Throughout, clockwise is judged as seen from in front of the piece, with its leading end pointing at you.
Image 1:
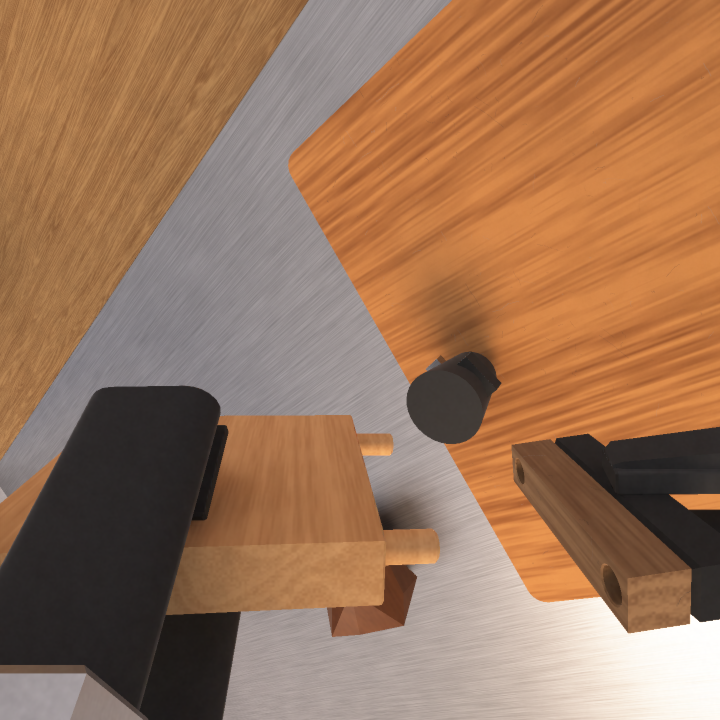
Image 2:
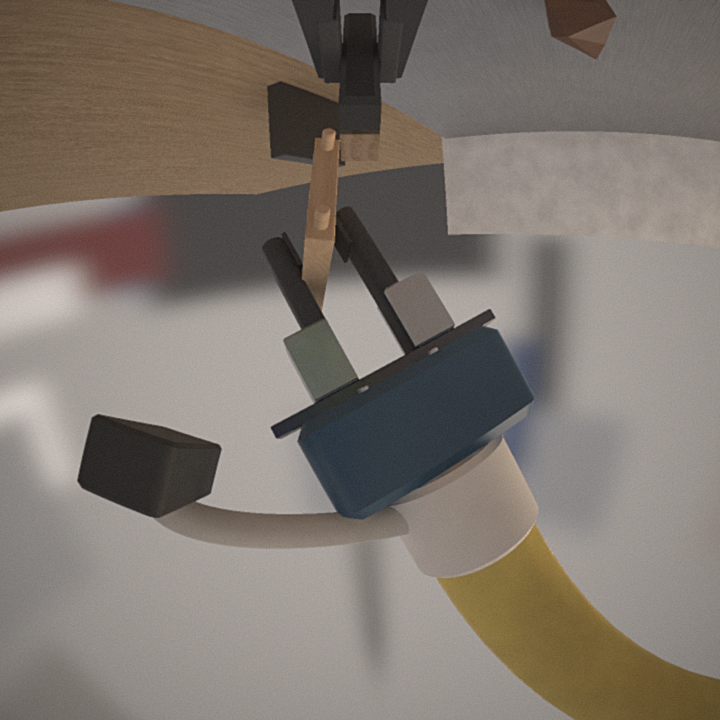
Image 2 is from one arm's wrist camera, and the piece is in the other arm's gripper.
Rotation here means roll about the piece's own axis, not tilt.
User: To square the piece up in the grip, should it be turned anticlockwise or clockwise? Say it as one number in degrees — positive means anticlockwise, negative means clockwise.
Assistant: 30
